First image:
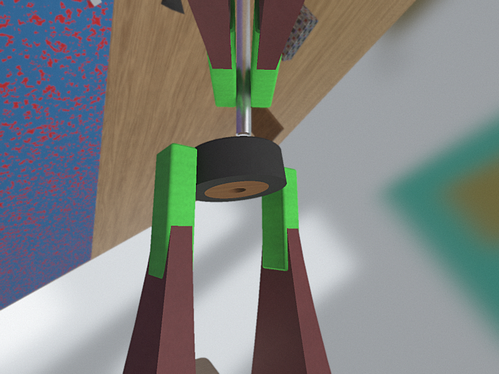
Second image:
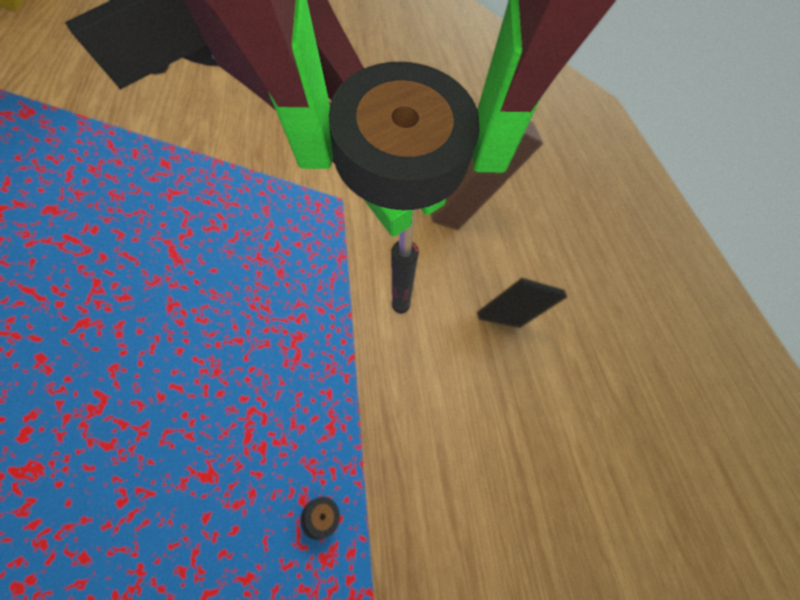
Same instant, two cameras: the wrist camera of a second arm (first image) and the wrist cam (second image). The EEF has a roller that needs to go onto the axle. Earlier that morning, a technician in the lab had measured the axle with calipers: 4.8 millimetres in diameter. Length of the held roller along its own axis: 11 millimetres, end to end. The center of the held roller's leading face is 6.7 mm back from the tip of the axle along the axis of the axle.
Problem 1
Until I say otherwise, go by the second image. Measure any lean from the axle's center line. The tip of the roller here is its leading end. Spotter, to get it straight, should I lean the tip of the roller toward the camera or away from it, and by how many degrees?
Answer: Away from the camera, 7°
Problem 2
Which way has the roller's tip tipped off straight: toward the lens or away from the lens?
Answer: Toward the lens, by 7°.
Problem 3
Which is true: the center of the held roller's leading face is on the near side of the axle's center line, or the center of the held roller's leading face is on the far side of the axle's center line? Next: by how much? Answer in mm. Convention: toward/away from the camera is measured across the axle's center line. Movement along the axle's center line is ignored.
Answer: near side, 2.1 mm
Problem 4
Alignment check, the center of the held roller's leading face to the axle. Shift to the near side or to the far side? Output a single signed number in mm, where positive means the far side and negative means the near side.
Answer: +2.1
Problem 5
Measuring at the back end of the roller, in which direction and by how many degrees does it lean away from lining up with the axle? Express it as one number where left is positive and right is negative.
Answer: -3°
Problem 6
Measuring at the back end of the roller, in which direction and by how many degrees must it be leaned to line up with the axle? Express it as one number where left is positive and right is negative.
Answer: +3°
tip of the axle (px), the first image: (243, 136)
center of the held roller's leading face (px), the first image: (233, 156)
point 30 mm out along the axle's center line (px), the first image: (243, 231)
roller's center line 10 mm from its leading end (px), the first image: (236, 187)
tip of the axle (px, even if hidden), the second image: (411, 162)
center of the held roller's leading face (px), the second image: (401, 154)
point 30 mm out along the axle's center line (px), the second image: (418, 67)
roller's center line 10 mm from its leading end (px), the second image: (404, 121)
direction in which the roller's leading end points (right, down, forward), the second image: [-0.07, 0.36, 0.93]
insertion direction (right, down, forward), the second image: [-0.02, 0.25, 0.97]
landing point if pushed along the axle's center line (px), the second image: (400, 169)
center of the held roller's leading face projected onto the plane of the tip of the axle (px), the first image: (233, 136)
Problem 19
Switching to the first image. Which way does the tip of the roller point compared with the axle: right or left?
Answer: Left
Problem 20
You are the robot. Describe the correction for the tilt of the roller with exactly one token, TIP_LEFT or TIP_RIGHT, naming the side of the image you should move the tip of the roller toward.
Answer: TIP_RIGHT
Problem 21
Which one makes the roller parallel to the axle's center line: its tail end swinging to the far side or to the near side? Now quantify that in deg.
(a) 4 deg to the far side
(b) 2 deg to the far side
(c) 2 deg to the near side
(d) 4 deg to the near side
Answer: a
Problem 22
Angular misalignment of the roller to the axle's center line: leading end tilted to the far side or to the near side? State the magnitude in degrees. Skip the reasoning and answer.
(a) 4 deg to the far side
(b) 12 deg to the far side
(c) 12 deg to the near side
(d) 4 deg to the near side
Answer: a
